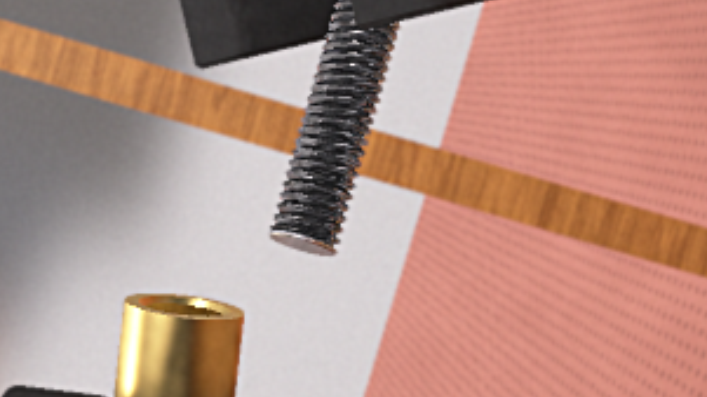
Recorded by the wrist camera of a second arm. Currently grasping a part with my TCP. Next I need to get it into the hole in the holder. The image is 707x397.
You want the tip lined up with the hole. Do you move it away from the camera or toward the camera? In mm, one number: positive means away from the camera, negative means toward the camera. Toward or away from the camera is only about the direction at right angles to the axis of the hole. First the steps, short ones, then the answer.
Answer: Tip at (301,246), hole at (184,305)
Gap along the axis ≈ 7.0 mm
Pushed straight in, it lands at (292,329)
Its miss has a component of 9.9 px toward the camera
Scale that way ≈ 2.27 px/mm
Offset = 9.9 / 2.27 = 4.4 mm
So: 4.4
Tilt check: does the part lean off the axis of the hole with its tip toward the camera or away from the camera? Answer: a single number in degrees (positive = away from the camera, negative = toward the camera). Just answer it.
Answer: -16
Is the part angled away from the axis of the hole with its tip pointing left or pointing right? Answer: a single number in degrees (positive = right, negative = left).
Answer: -10
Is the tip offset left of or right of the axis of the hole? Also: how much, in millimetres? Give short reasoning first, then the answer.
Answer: Tip at (301,246), hole at (184,305)
Gap along the axis ≈ 7.0 mm
Pushed straight in, it lands at (292,329)
Its miss has a component of 109.7 px right
Scale that way ≈ 11.92 px/mm
Offset = 109.7 / 11.92 = 9.2 mm
So: Right, 9.2 mm
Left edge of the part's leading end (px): (267,235)
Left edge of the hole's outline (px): (144,300)
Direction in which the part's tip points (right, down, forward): [-0.30, 0.93, -0.21]
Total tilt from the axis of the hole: 19°
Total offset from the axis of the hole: 10.2 mm
